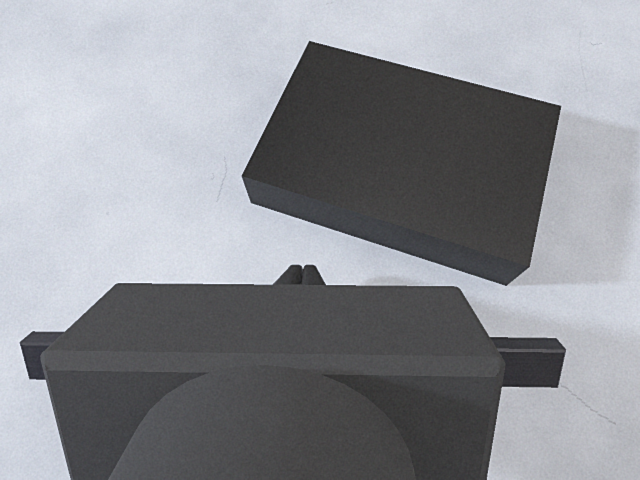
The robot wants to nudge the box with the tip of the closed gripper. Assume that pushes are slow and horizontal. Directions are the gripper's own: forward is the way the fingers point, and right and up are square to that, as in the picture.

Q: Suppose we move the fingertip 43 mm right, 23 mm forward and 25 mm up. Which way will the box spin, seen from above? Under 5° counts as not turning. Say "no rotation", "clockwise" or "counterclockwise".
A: counterclockwise
